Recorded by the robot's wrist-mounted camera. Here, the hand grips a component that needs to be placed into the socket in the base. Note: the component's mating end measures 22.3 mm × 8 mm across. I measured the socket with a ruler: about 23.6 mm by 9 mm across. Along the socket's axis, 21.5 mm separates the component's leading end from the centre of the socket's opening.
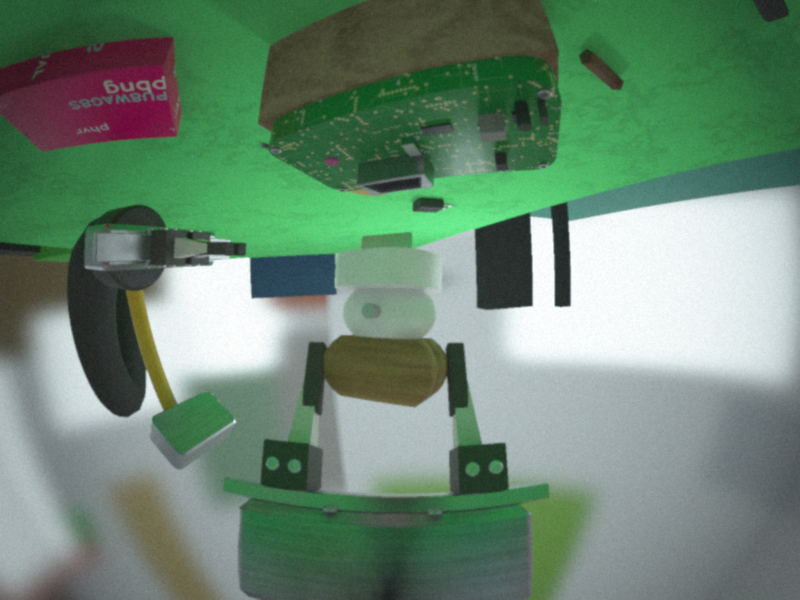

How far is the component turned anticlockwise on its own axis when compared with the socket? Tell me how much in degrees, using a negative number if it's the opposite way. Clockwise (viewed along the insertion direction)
+0.4
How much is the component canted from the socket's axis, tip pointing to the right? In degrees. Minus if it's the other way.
+1.1
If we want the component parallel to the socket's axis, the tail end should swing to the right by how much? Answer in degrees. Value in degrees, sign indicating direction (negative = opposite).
+1.1
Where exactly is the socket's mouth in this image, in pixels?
x=395, y=185
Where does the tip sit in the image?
x=390, y=236
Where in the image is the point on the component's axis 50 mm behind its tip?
x=385, y=360
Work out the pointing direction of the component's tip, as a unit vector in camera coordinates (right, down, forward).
[0.03, -1.00, 0.07]
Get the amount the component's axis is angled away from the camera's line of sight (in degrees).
74.6°
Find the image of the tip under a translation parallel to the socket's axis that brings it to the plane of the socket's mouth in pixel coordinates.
x=391, y=187
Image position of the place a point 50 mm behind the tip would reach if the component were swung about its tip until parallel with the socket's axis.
x=388, y=360
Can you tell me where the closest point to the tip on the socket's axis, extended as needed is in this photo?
x=394, y=235
